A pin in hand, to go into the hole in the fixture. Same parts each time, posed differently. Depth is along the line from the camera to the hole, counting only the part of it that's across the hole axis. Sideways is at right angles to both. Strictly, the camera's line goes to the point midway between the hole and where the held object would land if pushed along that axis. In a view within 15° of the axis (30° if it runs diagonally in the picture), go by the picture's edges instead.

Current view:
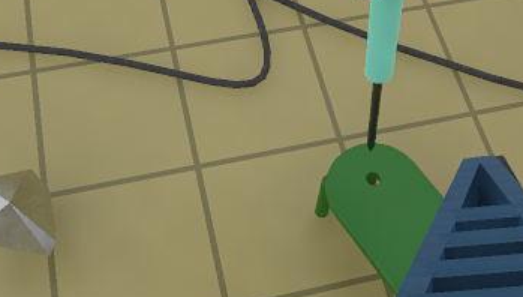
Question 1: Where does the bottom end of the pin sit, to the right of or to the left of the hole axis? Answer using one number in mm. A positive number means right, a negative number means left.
-4
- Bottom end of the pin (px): [370, 151]
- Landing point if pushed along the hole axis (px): [362, 174]

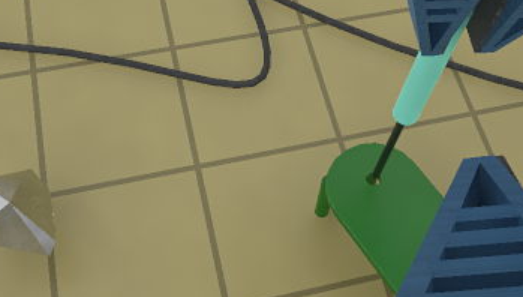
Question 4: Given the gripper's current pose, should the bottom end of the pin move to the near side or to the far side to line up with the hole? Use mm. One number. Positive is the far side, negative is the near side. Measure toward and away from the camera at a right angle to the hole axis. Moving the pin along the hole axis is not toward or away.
+1
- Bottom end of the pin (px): [373, 179]
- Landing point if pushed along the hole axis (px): [372, 181]

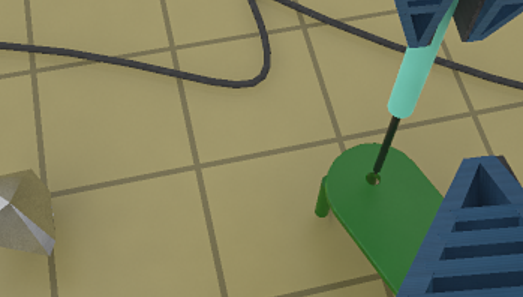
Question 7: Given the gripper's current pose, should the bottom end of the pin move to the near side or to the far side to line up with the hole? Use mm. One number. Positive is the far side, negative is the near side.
0
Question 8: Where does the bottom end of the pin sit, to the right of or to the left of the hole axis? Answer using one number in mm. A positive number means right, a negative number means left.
0
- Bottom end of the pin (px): [375, 174]
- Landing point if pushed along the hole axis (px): [373, 178]

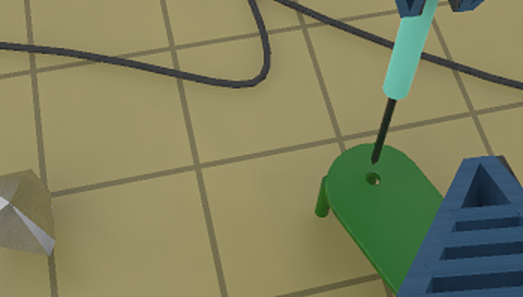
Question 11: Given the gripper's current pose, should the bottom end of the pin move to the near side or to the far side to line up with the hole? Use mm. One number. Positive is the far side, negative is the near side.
-3
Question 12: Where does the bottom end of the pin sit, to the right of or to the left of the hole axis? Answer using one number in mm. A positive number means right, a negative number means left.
-2
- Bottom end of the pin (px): [373, 164]
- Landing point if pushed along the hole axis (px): [371, 168]
